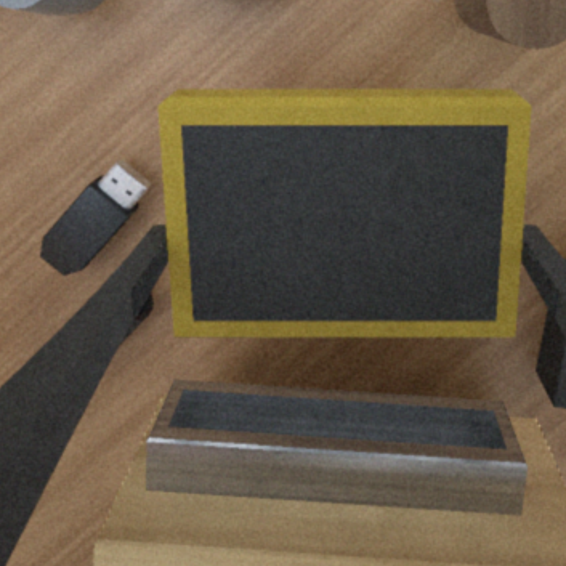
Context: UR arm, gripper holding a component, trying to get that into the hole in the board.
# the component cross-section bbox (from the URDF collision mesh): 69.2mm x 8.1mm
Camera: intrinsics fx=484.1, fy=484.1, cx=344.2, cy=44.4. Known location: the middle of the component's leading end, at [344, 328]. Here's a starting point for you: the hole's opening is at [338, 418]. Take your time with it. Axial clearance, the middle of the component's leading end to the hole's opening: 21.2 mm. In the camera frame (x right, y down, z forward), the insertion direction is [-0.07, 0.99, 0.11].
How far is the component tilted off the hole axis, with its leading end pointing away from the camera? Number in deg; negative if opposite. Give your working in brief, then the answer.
If it were straight, the component would be seen about 53° from end-on
It's seen about 50° from end-on
Its back end leans 53 - 50 = 3° towards the camera, so its leading end points away from the camera
=> +3
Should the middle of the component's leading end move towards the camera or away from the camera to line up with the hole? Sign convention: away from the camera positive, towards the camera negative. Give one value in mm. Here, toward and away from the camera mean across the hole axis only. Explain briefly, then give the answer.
Leading end at [344, 328], hole at [338, 418]
Gap along the axis ≈ 21.2 mm
Pushed straight in, it lands at [338, 418]
Its miss has a component of 0.3 px towards the camera
Scale that way ≈ 4.06 px/mm
Offset = 0.3 / 4.06 = 0.1 mm
=> +0.1
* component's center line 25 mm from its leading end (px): [344, 219]
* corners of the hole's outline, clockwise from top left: [183, 389], [493, 410], [507, 449], [167, 426]
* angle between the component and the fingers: 90°
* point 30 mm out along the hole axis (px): [347, 289]
